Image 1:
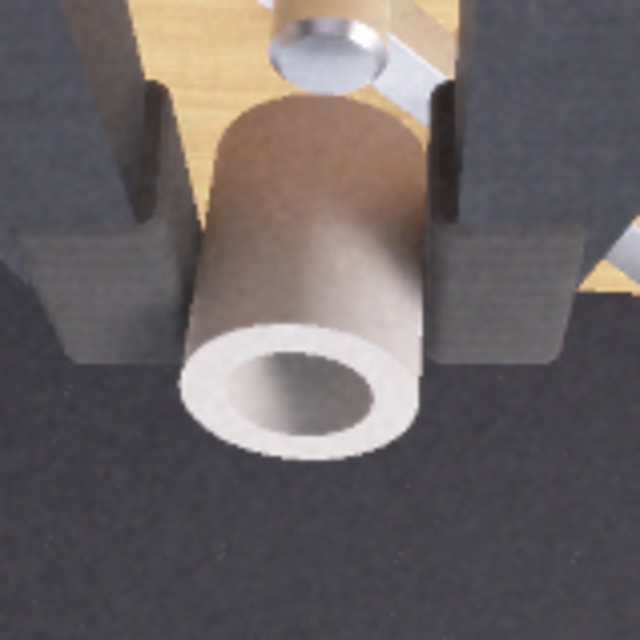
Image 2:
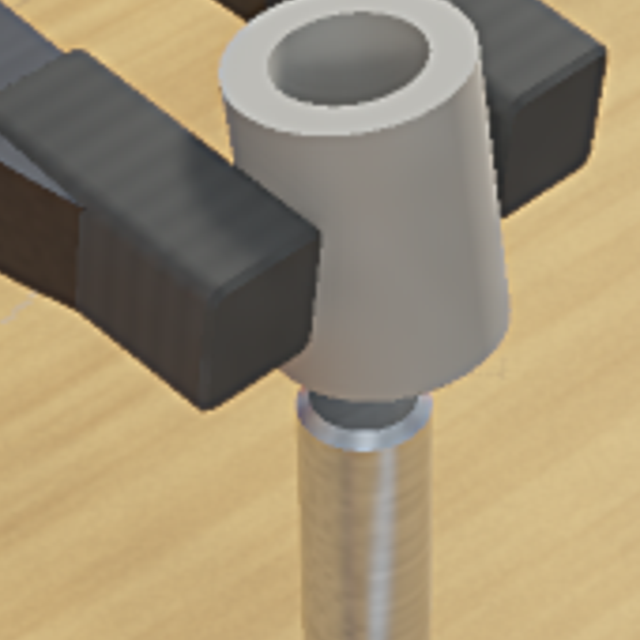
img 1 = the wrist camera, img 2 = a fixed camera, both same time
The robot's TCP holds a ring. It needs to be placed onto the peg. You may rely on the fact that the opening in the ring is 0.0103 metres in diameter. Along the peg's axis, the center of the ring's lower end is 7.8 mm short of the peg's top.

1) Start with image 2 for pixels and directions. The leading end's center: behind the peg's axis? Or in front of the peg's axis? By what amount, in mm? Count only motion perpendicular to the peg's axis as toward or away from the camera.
1.8 mm in front

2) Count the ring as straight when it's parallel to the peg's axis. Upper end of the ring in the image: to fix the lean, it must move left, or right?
right

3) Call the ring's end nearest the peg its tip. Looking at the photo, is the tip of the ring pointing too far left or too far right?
It's pointing too far right.

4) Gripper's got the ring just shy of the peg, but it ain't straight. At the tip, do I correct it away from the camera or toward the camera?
Away
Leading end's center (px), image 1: (322, 166)
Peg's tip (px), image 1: (327, 65)
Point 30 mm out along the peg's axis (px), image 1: (308, 411)
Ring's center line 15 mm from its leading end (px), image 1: (306, 323)
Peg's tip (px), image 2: (363, 393)
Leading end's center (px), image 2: (387, 325)
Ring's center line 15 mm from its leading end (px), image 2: (360, 140)
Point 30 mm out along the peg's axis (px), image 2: (359, 41)
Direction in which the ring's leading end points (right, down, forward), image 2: [0.12, 0.75, 0.65]
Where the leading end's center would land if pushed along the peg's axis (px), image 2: (388, 411)
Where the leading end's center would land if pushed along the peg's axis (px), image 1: (327, 84)

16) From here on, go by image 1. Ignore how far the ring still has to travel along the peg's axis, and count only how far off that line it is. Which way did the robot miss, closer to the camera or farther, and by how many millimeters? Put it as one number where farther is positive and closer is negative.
+2.5 mm
